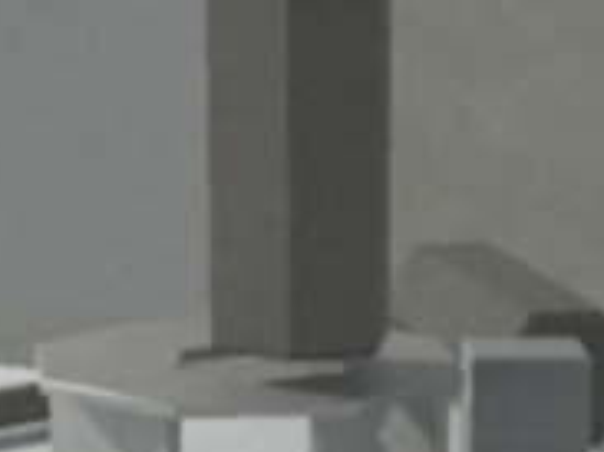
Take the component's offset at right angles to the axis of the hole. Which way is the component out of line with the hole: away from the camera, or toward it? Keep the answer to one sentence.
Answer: It is out of line toward the camera.

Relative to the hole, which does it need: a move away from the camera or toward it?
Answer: away

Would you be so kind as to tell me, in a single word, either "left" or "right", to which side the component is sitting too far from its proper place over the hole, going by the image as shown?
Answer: right

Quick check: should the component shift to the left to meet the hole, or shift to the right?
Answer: It should shift to the left.

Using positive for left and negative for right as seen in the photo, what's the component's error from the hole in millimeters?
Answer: -7.6 mm
